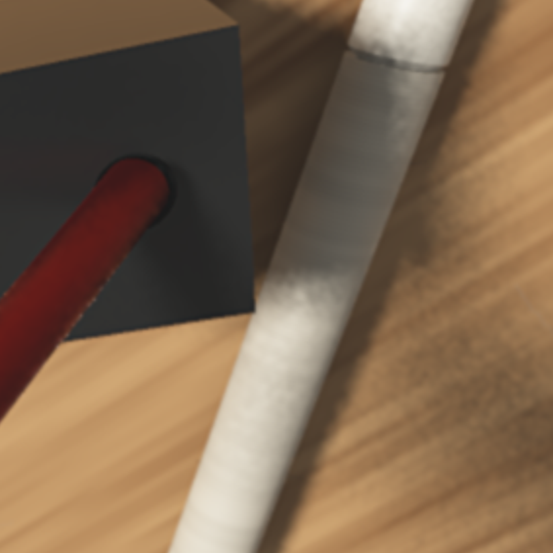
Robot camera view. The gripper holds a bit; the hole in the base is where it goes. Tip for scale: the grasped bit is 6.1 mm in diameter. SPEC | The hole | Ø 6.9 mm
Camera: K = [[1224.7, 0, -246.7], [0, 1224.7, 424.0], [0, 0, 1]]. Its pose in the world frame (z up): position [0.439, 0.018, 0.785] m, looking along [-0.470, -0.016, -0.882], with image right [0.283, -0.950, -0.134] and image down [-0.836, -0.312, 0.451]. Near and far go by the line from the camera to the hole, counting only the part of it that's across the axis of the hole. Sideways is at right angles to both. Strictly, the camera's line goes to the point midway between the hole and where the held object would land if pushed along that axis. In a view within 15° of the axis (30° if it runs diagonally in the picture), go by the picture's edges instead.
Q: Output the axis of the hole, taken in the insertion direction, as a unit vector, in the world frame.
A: [0.00, 0.00, -1.00]
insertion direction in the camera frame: [0.13, -0.45, 0.88]
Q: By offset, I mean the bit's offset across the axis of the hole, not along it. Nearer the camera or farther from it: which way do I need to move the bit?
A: Farther from it.
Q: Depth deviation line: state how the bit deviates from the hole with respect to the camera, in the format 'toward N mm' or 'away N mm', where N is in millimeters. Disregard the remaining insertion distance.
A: toward 1 mm
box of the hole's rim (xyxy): [97, 157, 172, 227]
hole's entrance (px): [134, 193]
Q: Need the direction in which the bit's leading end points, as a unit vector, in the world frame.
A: [0.37, -0.36, -0.86]
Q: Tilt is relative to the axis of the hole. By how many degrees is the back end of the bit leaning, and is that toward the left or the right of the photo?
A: 31°, toward the left.
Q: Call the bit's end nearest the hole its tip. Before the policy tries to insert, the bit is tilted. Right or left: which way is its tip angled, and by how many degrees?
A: Right, 31 degrees
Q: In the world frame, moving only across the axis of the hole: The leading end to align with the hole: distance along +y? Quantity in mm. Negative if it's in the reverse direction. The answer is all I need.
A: 0
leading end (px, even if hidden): [138, 185]
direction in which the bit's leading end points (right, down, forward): [0.56, -0.58, 0.59]
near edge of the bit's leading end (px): [127, 163]
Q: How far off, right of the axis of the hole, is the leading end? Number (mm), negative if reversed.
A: 1
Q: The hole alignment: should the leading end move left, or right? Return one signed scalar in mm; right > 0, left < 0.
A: -1
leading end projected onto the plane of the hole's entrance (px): [136, 181]
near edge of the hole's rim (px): [119, 162]
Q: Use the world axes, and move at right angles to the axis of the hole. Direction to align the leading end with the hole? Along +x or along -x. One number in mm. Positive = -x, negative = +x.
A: 1
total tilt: 31°
